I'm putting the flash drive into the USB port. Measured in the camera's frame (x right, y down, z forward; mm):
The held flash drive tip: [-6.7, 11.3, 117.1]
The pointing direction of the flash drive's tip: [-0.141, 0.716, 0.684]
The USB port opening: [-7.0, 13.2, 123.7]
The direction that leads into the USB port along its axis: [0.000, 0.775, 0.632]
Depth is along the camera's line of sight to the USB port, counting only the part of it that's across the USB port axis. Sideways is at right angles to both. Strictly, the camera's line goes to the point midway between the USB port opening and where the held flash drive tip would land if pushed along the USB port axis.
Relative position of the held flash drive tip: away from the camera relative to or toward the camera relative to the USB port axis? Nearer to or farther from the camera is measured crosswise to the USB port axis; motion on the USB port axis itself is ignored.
toward

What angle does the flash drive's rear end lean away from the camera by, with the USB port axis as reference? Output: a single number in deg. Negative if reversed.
-5

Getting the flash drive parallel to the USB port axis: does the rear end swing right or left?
left
